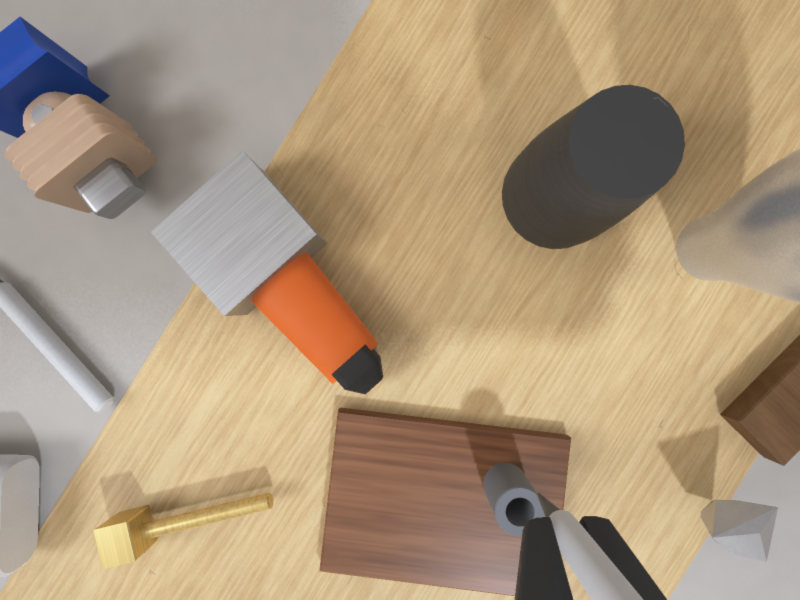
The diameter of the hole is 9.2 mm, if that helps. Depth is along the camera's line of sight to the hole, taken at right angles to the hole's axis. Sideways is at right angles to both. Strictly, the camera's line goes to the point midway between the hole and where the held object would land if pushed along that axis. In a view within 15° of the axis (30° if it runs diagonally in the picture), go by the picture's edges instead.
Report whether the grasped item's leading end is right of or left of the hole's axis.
Right
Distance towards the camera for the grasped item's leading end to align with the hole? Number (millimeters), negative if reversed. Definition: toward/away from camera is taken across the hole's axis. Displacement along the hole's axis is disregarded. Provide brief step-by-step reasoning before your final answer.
Leading end at [538, 494], hole at [520, 512]
Gap along the axis ≈ 19.0 mm
Pushed straight in, it lands at [521, 469]
Its miss has a component of 35.3 px towards the camera
Scale that way ≈ 3.18 px/mm
Offset = 35.3 / 3.18 = 11.1 mm
=> -11.1
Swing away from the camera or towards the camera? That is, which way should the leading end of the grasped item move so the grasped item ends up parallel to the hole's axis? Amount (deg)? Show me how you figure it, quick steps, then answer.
If it were straight, the grasped item would be seen about 27° from end-on
It's seen about 28° from end-on
Its tail end leans 28 - 27 = 1° away from the camera, so its leading end points towards the camera
=> Away, 1°
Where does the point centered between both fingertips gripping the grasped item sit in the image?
[564, 520]
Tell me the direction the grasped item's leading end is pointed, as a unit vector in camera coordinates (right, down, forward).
[-0.01, 0.00, 1.00]
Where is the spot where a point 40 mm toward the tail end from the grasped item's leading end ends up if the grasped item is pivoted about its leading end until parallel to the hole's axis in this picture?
[600, 583]
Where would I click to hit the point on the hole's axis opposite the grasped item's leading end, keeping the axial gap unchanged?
[537, 543]
